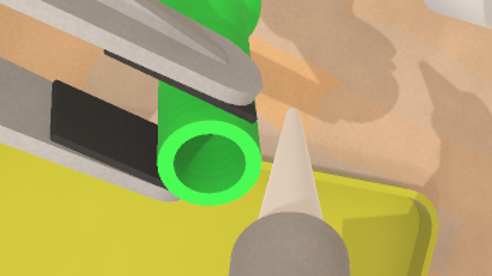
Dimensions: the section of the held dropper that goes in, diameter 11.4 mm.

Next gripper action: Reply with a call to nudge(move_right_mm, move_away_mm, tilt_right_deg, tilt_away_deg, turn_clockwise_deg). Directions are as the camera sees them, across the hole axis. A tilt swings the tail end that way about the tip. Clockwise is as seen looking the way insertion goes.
nudge(-15.4, 9.2, 4, 10, 0)
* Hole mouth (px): [209, 164]
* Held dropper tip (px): [293, 113]
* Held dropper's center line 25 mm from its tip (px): [291, 176]
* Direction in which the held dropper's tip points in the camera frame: [-0.02, -0.49, 0.87]
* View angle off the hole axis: 34.6°
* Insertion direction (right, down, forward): [-0.10, -0.62, 0.78]
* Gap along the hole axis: 0.4 mm
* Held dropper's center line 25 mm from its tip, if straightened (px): [305, 198]
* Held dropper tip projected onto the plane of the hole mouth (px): [293, 112]
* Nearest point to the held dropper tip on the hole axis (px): [209, 165]
